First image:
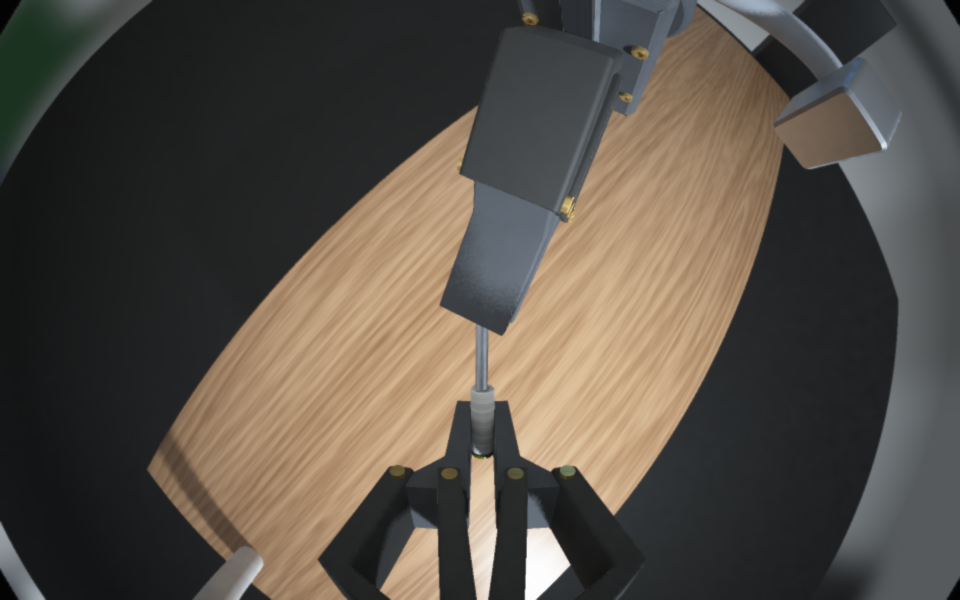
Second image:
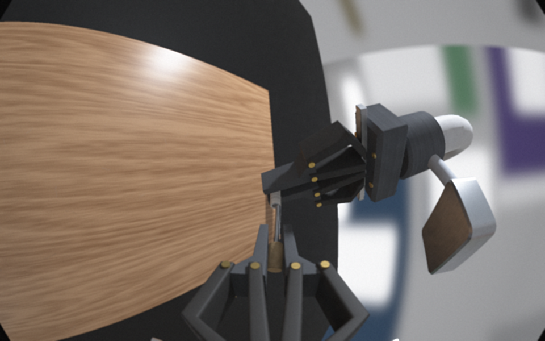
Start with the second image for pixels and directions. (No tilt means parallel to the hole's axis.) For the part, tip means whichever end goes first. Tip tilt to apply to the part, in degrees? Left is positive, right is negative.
+3°
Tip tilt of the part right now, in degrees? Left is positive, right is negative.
-3°
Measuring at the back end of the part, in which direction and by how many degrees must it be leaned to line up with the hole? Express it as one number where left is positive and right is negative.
-3°
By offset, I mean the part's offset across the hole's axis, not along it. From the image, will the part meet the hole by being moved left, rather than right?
Yes
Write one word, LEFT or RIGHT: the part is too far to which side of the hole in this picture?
RIGHT
